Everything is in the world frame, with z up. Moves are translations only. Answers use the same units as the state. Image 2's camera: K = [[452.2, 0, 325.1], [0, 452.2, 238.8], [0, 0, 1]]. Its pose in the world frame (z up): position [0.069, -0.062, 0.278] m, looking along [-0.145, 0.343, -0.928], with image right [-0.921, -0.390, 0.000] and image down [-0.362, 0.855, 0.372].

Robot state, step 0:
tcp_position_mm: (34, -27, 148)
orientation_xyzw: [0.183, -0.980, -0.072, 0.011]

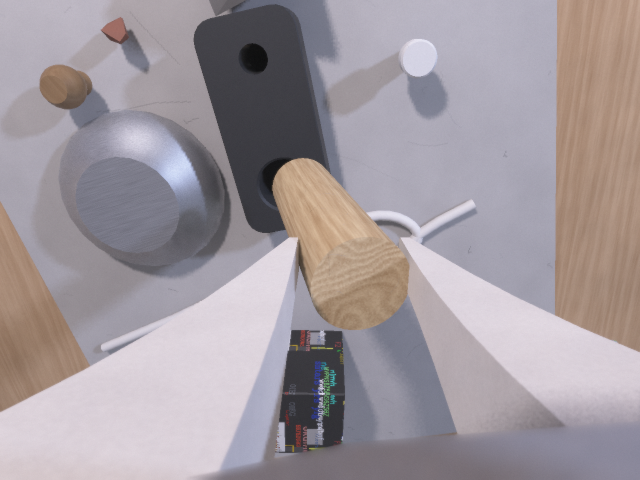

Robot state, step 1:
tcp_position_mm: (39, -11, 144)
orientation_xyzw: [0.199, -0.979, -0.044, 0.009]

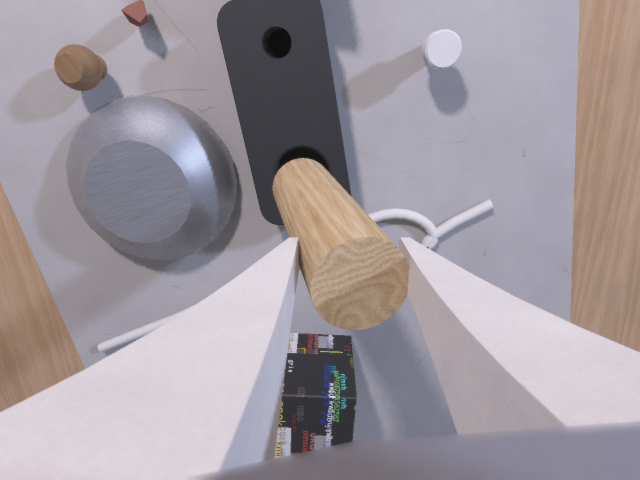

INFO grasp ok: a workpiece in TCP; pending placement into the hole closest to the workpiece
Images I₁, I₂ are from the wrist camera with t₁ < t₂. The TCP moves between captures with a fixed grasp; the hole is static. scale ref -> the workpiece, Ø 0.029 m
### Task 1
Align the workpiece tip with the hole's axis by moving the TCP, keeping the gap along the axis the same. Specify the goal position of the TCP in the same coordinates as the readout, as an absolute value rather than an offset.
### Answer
(40, -10, 144)
